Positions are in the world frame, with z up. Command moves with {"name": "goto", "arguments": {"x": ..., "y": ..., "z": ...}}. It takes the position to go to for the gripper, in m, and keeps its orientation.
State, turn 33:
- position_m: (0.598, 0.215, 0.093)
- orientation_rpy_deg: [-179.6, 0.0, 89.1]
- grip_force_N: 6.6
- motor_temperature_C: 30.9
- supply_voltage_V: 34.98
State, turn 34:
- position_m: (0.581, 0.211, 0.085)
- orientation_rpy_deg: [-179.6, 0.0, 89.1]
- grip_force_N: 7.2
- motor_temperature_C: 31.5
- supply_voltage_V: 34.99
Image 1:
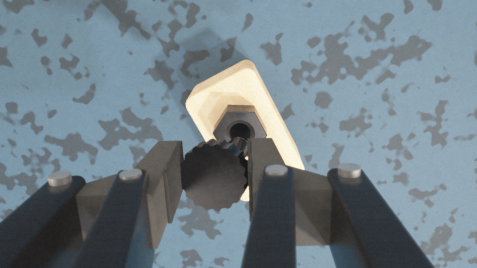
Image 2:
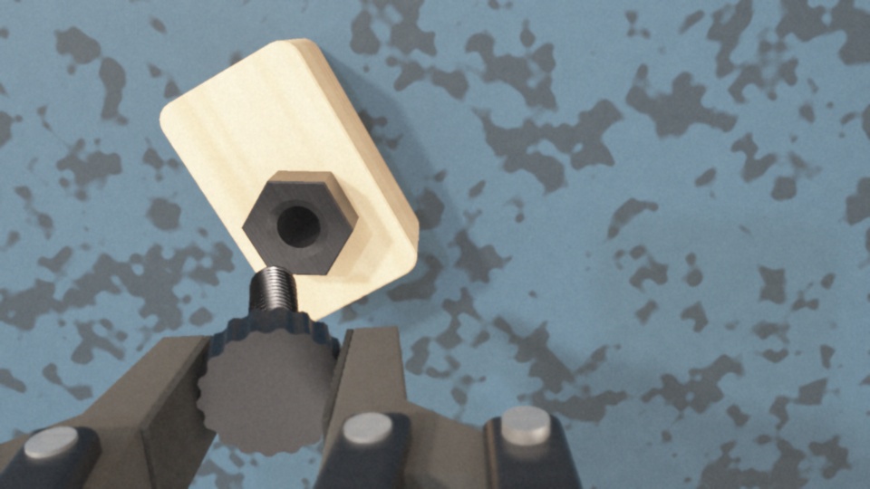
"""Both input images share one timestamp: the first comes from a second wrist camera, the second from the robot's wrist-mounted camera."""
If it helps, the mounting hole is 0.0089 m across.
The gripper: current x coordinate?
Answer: 0.581 m
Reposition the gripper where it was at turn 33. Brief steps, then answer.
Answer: Now at (0.581, 0.211, 0.085)
Move by (0.017, 0.004, 0.008)
x: 0.581 + 0.017 = 0.598
y: 0.211 + 0.004 = 0.215
z: 0.085 + 0.008 = 0.093
So: {"name": "goto", "arguments": {"x": 0.598, "y": 0.215, "z": 0.093}}
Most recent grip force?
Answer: 7.2 N
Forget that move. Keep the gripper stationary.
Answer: {"name": "goto", "arguments": {"x": 0.581, "y": 0.211, "z": 0.085}}
